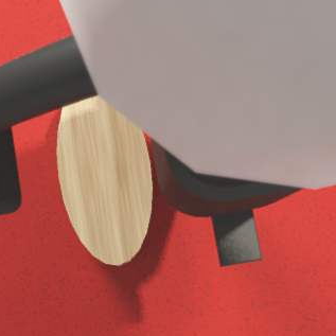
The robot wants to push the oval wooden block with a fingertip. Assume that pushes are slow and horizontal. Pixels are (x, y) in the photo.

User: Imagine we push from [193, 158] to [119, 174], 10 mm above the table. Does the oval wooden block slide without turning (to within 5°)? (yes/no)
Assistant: yes
